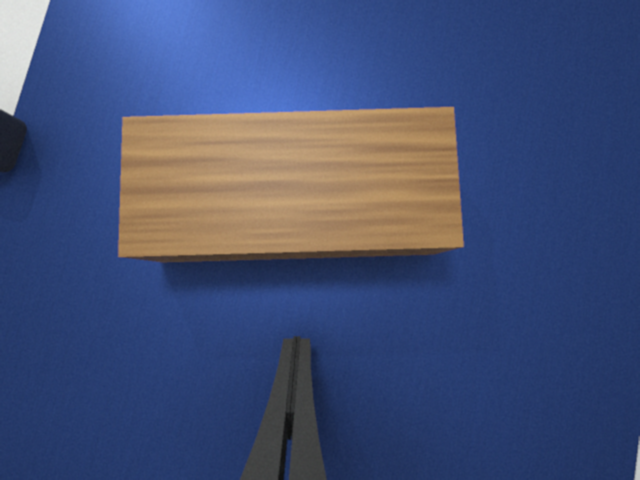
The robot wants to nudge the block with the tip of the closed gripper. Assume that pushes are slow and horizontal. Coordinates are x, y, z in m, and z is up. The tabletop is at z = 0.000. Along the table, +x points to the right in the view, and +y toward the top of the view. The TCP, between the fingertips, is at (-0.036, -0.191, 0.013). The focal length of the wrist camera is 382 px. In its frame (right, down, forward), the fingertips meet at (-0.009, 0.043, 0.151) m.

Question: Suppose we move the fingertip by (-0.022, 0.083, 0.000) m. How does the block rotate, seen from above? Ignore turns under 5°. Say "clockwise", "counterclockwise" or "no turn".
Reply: clockwise

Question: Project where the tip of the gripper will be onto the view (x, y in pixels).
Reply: (246, 146)

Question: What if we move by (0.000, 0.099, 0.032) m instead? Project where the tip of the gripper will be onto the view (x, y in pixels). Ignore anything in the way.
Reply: (293, 65)

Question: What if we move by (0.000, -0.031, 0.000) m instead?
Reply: (297, 430)
